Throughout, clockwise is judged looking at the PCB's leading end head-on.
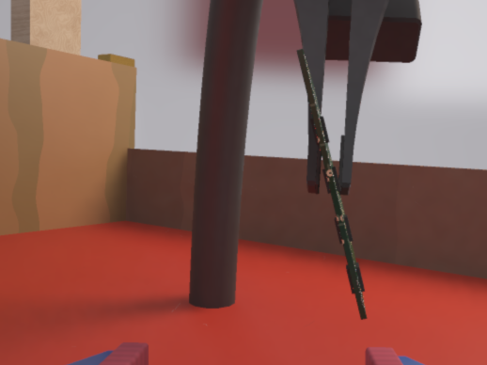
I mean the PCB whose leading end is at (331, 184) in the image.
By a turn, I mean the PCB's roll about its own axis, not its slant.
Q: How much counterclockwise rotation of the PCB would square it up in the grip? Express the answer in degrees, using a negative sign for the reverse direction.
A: -17
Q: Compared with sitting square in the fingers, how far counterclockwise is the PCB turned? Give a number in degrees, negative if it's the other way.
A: 17
